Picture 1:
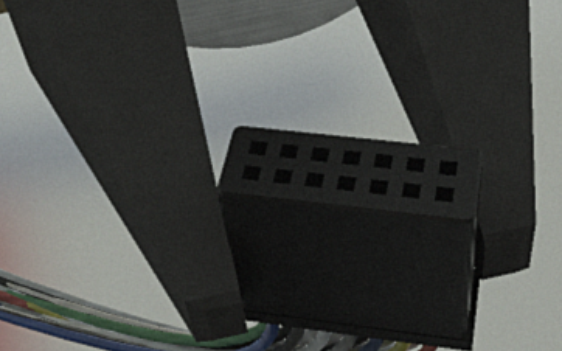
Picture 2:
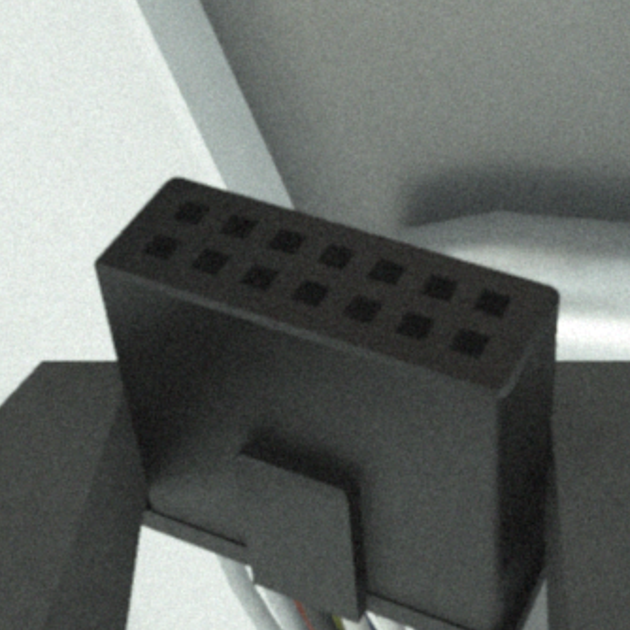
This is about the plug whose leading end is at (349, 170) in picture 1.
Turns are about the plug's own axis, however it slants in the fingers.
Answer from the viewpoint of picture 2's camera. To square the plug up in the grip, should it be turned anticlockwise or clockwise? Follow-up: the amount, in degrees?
anticlockwise, 23 degrees
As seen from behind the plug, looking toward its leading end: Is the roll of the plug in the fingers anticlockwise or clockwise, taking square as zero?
anticlockwise
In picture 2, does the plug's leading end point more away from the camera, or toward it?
toward
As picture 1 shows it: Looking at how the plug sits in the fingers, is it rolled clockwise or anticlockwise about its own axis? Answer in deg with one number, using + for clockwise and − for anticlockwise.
+23
